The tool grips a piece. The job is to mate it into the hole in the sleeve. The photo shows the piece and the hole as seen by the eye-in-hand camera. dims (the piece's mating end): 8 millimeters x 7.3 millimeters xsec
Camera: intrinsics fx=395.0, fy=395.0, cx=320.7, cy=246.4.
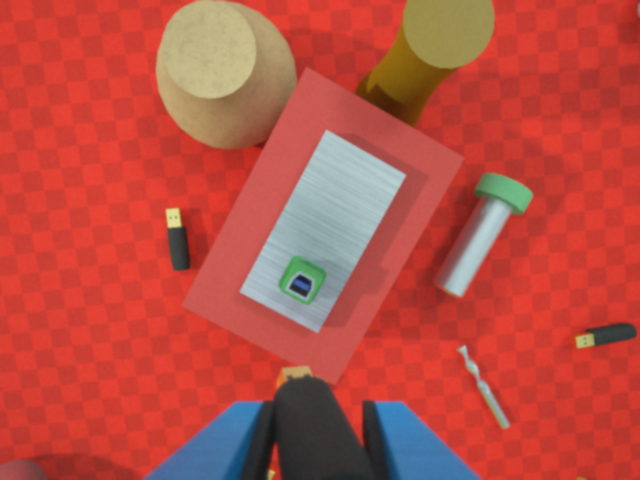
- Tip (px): (295, 383)
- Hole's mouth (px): (301, 285)
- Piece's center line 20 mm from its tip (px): (310, 429)
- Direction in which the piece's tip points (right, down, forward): [-0.19, -0.04, 0.98]
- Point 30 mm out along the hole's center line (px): (299, 302)
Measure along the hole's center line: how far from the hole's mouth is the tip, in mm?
Unclear from nearly end-on: probably 74 to 92 mm. A side view would help.
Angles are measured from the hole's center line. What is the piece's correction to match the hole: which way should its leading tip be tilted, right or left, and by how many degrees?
Right, 9.5 degrees
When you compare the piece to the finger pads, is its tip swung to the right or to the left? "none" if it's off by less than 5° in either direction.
Left
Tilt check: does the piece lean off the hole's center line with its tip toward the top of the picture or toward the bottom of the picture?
Down
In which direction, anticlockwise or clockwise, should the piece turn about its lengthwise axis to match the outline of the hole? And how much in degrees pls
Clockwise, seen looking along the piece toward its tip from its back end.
29.4° clockwise
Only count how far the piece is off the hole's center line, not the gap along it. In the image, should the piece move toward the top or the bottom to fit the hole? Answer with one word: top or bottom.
top
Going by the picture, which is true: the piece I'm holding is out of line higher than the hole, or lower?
lower
